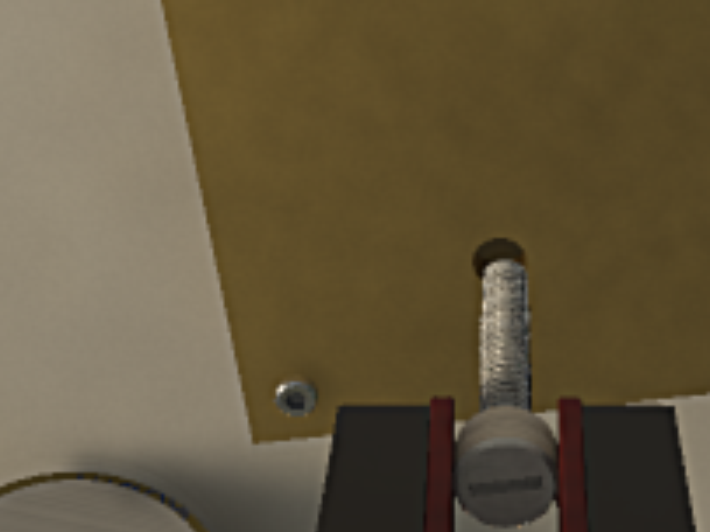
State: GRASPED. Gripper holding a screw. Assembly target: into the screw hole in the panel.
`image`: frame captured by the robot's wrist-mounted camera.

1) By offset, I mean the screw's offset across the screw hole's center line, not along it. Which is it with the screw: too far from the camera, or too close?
Too close to the camera, 10 mm.
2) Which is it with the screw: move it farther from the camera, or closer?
Move it farther from the camera, 10 mm.
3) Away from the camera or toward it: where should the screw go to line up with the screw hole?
Away from it
